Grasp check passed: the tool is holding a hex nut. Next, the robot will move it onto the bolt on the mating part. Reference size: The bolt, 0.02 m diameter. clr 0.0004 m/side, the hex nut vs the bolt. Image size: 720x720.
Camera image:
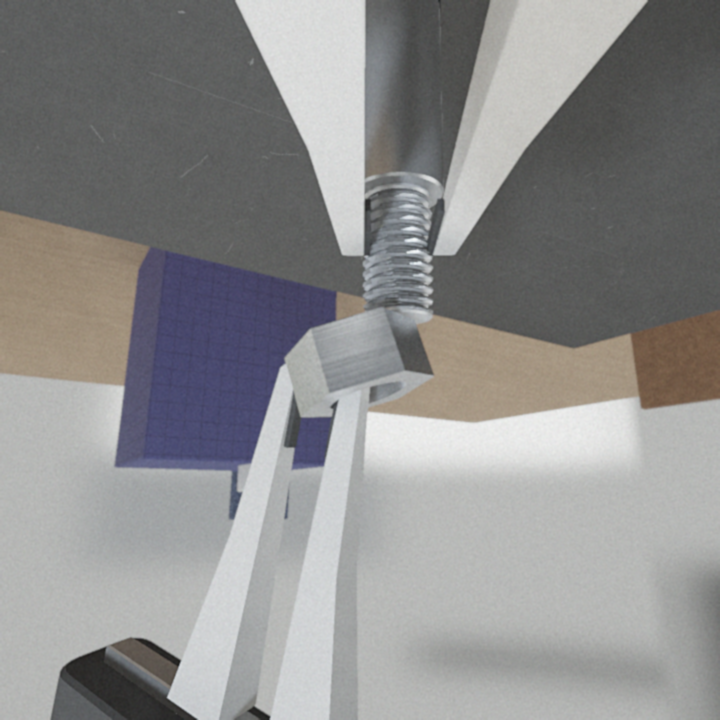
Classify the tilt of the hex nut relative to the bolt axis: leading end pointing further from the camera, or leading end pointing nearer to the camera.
further
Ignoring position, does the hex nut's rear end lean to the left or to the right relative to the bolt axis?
right
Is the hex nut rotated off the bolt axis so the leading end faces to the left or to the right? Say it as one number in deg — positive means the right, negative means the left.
-17
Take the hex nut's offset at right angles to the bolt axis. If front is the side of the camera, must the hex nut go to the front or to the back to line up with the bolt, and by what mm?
To the back, 3.7 mm.
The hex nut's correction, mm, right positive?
13.4 mm
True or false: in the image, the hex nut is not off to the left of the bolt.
False
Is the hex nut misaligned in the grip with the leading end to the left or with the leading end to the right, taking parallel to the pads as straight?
left
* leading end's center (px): (349, 337)
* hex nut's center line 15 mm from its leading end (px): (365, 389)
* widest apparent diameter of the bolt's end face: 64 px
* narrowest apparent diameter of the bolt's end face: 14 px
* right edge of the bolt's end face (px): (430, 318)
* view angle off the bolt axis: 78 degrees
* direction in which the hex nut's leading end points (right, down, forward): [-0.29, -0.92, 0.27]
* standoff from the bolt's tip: 5.9 mm
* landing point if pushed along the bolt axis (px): (349, 316)
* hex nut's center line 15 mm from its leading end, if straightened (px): (349, 392)
